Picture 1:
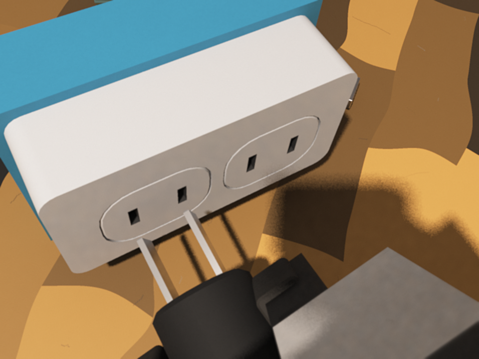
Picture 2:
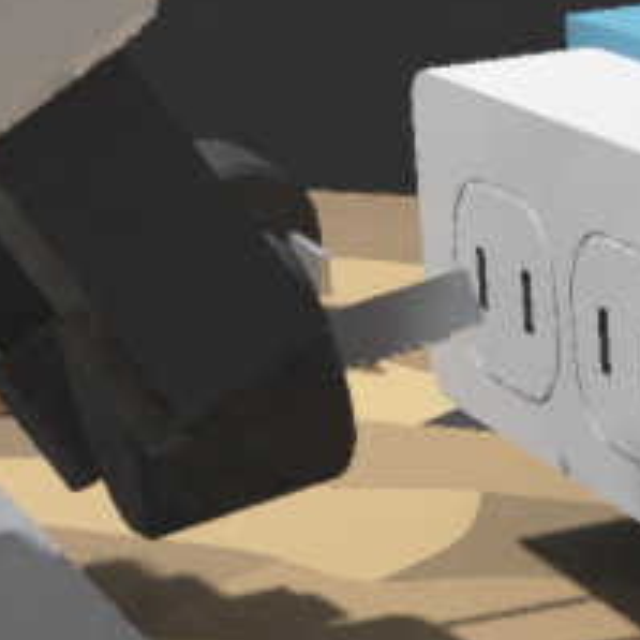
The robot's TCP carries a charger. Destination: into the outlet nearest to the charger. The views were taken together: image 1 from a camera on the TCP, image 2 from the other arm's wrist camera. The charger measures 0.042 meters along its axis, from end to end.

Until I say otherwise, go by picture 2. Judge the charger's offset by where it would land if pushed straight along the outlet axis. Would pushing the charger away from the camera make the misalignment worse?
Yes

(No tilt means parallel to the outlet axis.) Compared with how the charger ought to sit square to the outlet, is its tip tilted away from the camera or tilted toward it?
Toward it

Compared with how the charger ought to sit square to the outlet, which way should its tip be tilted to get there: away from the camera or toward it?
Away from the camera

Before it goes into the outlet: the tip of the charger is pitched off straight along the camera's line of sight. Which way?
Toward the lens

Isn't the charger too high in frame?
No

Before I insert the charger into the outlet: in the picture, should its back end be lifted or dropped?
Lifted

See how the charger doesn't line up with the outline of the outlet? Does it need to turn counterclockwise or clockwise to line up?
clockwise
